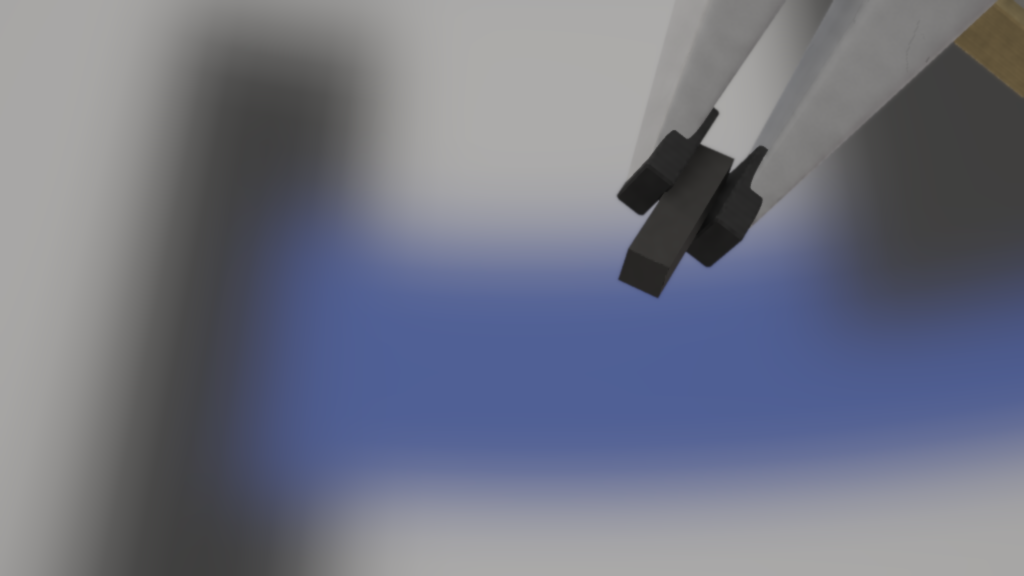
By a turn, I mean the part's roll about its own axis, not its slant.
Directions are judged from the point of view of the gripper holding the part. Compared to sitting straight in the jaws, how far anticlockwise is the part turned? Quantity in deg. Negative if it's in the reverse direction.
-19
